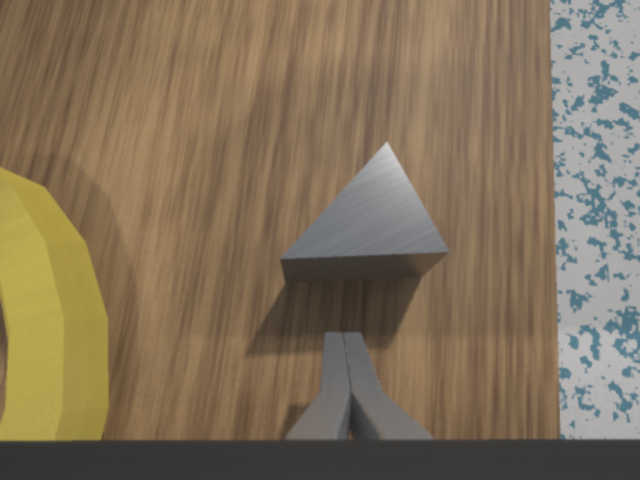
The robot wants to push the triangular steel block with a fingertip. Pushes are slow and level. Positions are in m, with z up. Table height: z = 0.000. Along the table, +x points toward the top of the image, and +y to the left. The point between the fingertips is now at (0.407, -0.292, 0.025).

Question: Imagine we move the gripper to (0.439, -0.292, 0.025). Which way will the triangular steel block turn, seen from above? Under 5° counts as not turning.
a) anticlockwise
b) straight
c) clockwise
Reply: c

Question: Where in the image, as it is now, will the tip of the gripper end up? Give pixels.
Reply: (339, 241)

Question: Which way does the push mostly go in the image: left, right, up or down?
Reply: up

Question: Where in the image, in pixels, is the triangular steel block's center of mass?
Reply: (365, 233)

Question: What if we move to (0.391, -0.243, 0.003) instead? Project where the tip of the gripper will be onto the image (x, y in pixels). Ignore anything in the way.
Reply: (179, 408)

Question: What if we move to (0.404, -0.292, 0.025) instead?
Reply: (342, 364)

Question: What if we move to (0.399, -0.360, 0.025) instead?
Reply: (588, 384)

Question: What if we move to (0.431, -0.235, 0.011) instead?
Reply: (157, 275)

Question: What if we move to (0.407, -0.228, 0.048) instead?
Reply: (71, 344)
